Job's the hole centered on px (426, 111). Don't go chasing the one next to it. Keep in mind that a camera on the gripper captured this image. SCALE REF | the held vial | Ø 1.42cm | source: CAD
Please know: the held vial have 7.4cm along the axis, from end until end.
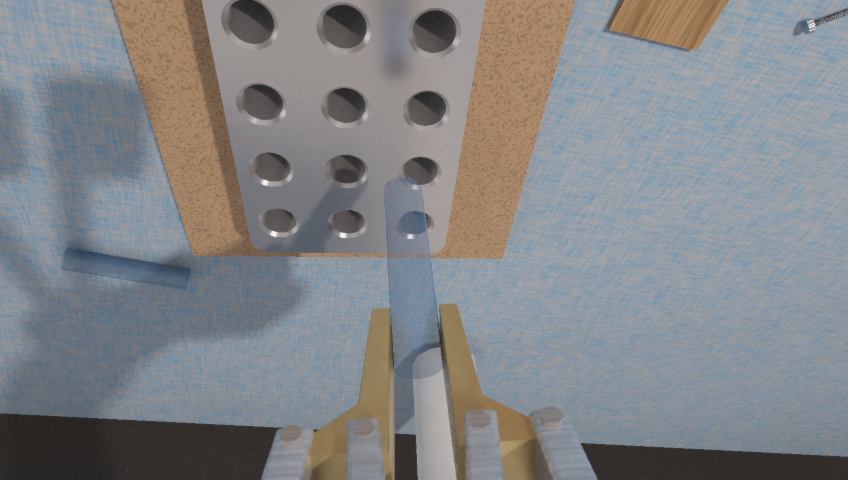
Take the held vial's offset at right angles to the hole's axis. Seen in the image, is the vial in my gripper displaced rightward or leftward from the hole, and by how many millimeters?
Leftward, 12.1 mm
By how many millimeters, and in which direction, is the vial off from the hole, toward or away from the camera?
3.6 mm away from the camera
